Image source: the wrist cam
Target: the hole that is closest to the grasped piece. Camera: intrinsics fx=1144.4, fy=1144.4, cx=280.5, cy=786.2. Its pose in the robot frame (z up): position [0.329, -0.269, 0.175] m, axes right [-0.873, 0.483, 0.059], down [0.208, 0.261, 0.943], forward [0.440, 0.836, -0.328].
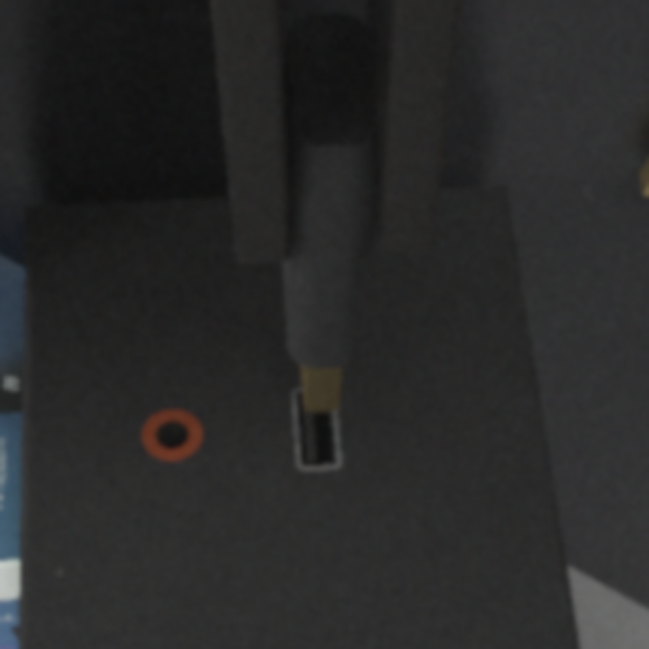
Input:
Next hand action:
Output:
It's lined up and straight, so push it straight in.
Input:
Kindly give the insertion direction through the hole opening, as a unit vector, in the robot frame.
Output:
[0.49, 0.87, 0.00]
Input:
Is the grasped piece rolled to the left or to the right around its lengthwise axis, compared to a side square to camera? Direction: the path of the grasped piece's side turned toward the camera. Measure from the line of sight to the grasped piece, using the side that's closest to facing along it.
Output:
right
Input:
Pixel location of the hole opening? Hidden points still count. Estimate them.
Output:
[316, 428]
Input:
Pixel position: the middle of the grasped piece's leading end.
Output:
[319, 373]
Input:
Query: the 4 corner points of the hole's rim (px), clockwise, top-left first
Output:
[295, 391], [330, 390], [336, 465], [301, 466]
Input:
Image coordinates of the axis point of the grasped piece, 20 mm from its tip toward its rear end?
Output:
[324, 253]
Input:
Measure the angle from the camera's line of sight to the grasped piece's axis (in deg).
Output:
39.1°
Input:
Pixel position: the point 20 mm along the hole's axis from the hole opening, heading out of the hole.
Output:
[321, 324]
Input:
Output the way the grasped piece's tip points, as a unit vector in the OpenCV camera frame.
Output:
[0.00, 0.33, 0.94]
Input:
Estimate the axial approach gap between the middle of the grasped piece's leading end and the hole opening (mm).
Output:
11 mm
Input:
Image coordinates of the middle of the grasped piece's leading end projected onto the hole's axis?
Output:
[318, 373]
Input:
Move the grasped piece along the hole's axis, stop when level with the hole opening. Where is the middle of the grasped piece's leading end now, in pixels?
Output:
[316, 427]
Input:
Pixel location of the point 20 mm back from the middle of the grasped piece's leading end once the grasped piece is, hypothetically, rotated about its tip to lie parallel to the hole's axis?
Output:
[325, 253]
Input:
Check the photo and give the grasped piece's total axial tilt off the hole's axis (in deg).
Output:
0.4°
